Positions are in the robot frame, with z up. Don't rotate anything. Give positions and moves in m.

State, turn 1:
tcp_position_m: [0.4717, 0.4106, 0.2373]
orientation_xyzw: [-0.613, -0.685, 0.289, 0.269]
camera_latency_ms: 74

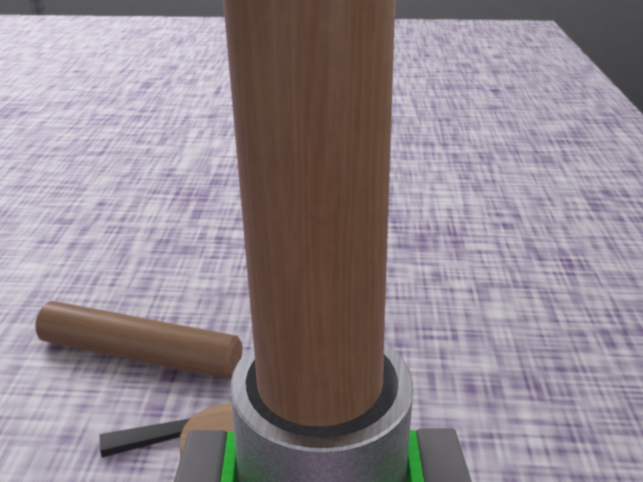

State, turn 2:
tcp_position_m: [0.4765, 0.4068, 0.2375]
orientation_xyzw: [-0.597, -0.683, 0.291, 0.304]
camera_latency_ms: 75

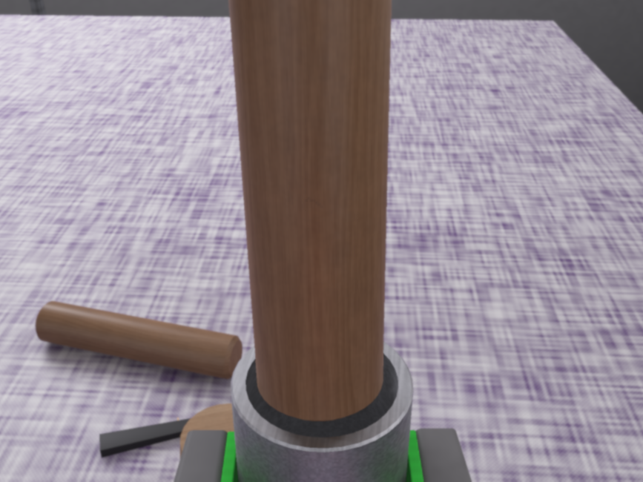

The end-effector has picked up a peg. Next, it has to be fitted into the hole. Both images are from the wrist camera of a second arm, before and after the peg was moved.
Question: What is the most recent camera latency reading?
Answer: 75 ms
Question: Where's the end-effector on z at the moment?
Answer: 0.2375 m
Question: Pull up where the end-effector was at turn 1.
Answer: [0.4717, 0.4106, 0.2373]
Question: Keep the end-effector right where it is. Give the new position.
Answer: [0.4765, 0.4068, 0.2375]
